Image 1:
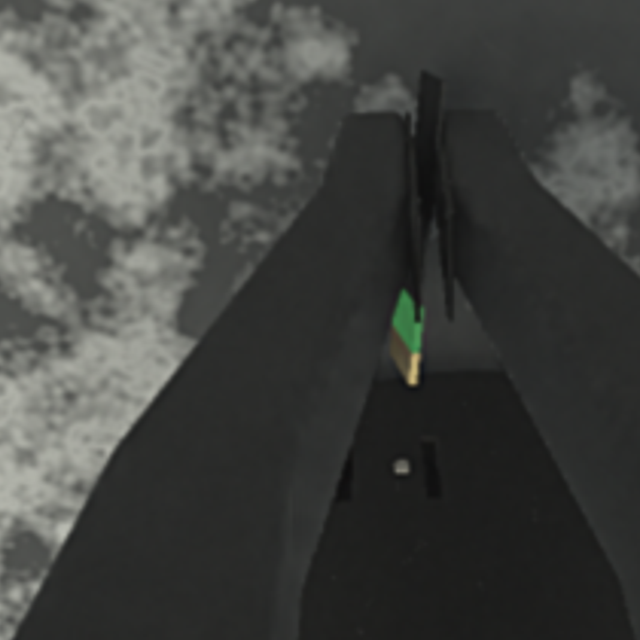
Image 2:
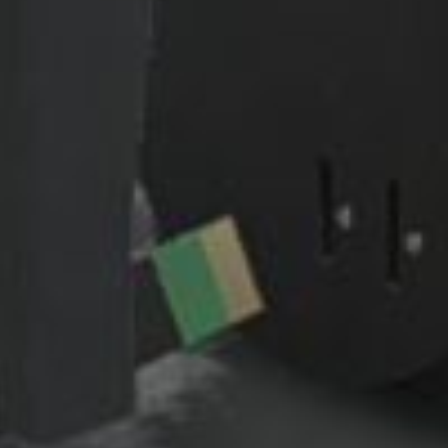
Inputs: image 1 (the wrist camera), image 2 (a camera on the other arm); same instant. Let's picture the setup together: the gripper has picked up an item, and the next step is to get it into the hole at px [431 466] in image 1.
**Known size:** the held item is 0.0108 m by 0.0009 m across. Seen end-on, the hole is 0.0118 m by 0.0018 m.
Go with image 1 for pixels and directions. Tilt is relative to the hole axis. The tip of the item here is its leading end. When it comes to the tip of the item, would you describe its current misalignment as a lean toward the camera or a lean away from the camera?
Toward
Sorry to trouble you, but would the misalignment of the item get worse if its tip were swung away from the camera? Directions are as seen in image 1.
No
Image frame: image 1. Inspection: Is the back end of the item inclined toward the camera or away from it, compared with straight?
The back end is inclined 13° away from the camera.
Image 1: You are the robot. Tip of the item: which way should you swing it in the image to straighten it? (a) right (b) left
a
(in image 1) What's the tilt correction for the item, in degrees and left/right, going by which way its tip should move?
7° right
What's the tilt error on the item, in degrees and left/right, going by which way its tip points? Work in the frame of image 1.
7° left
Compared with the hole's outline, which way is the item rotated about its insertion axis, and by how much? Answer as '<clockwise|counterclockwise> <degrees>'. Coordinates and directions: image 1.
counterclockwise 12
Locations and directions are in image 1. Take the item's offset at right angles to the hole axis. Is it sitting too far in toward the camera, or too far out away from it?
Too far out away from it
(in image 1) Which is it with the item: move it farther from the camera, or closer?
Move it closer to the camera, 1.7 mm.
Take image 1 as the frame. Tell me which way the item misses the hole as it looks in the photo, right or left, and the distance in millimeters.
Left, 3.7 millimeters
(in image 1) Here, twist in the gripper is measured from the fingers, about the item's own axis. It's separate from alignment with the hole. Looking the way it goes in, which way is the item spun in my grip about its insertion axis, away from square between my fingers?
Counterclockwise
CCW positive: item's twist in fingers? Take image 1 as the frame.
+13°
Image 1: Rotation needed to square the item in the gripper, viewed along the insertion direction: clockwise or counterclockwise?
Clockwise
